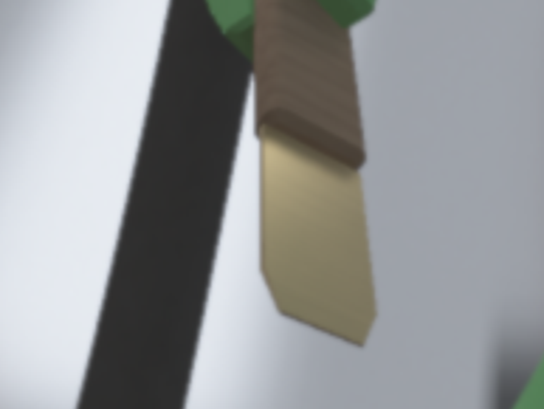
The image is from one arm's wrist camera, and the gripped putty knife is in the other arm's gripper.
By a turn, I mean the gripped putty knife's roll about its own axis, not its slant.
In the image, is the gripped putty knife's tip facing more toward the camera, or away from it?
Toward
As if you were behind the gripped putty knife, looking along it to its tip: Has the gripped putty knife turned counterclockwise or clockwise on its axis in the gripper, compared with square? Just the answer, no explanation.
Clockwise
